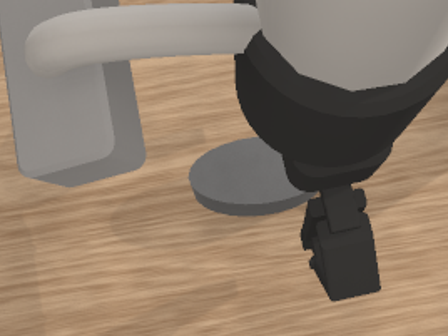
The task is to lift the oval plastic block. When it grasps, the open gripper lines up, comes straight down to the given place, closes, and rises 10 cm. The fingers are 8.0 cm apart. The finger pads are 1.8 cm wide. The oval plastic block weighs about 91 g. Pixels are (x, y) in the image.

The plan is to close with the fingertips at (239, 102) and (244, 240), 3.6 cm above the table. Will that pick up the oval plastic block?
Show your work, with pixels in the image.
Way in: clear.
The fingers overlap it by 0.6 cm from their tips.
Width at the pads: 3.7 cm
Once gripped, the pads press on it head-on.
Weight: about 91 g
Center of mass: (259, 177), 1.0 cm horizontally from the middle of where it's gripped
The pads can hold that.
Answer: Yes.
